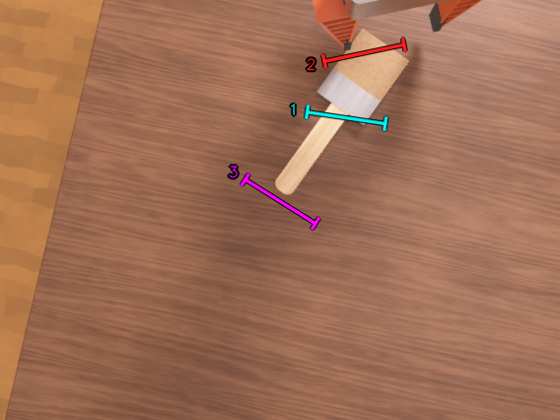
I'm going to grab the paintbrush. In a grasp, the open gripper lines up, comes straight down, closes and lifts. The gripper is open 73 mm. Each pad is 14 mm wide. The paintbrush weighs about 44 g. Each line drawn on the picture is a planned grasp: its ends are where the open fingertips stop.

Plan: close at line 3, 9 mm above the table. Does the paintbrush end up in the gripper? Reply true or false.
false
